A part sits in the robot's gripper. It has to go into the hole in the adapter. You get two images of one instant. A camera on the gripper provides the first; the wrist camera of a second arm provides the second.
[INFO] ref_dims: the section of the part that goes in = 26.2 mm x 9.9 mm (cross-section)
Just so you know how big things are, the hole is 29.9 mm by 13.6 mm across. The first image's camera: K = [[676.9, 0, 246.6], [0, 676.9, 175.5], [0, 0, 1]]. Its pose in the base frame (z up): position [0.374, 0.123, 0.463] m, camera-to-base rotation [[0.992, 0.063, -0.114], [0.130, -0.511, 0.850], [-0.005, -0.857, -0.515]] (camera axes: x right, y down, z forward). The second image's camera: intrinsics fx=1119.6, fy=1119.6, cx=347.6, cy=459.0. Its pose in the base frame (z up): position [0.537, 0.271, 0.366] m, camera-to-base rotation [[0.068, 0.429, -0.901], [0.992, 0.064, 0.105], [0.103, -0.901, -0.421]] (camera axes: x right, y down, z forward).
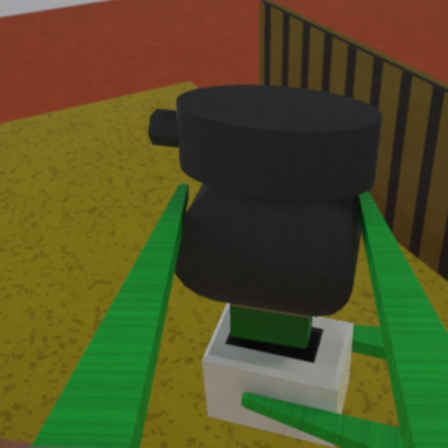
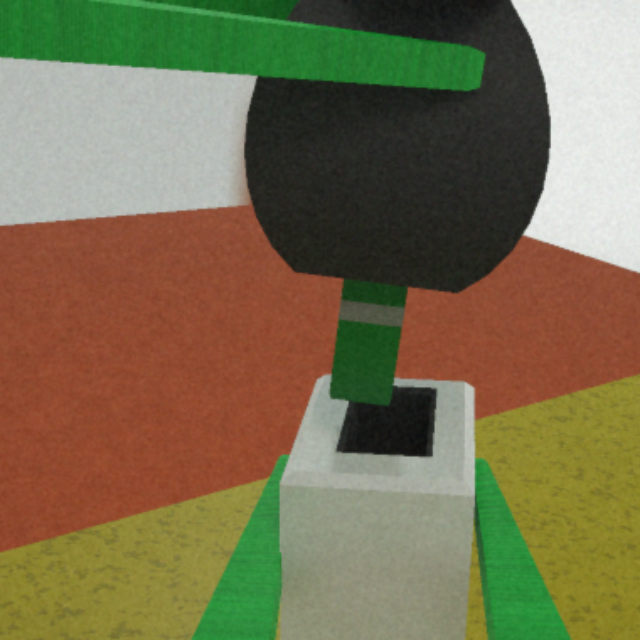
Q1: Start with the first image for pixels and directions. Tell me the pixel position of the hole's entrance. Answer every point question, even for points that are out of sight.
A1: (274, 336)

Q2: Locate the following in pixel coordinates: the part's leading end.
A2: (271, 332)

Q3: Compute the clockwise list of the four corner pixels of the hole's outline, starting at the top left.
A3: (239, 314), (320, 330), (312, 360), (228, 342)

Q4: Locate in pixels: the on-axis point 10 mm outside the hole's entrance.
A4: (274, 316)

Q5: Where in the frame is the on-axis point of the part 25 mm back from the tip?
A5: (272, 274)

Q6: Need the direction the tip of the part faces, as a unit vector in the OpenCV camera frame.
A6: [0.00, 0.87, 0.50]

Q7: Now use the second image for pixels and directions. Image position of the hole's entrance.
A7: (389, 417)

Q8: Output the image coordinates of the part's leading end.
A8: (360, 374)

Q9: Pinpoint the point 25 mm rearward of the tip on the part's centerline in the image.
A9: (380, 230)

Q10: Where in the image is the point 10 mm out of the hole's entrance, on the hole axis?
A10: (391, 363)

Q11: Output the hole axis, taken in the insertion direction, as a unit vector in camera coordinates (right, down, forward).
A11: [-0.02, 0.91, 0.41]

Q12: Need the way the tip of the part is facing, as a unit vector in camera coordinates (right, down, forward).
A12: [-0.12, 0.90, 0.42]

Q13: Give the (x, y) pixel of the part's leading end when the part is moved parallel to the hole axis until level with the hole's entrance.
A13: (360, 416)

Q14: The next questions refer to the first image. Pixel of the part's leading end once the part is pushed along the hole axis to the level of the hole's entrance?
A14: (271, 347)

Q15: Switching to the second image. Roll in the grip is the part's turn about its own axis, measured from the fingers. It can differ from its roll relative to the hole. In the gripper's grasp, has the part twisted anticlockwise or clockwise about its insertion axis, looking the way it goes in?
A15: Clockwise

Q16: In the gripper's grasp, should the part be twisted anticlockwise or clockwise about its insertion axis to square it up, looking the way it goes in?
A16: Anticlockwise

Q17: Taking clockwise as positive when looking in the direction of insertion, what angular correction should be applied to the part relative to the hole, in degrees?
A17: 4°

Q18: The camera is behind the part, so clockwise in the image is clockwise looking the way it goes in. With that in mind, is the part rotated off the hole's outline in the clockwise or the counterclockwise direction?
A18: It's rotated off in the counterclockwise direction.

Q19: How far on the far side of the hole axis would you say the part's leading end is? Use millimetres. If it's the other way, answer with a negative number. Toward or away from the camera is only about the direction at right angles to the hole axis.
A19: 0.0

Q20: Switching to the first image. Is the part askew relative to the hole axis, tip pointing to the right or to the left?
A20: left

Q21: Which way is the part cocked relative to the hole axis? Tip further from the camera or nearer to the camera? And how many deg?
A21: 6° nearer

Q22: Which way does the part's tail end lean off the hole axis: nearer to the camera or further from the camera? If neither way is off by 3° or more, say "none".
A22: further

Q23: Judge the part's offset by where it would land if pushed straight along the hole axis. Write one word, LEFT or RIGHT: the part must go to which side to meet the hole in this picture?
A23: RIGHT
